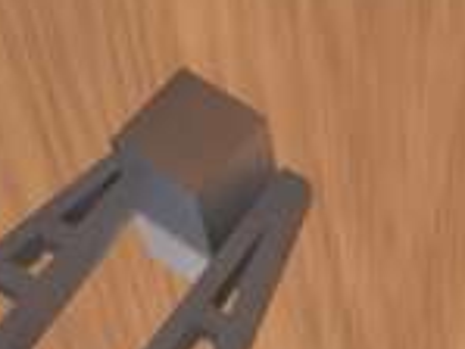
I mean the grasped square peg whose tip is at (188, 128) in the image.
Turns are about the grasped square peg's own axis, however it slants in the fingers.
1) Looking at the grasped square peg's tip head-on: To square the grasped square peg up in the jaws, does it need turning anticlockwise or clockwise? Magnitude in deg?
5 degrees anticlockwise

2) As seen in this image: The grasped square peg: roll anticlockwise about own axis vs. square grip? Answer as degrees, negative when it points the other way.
-5

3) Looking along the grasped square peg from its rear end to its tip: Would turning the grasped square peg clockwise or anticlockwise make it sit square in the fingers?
Clockwise
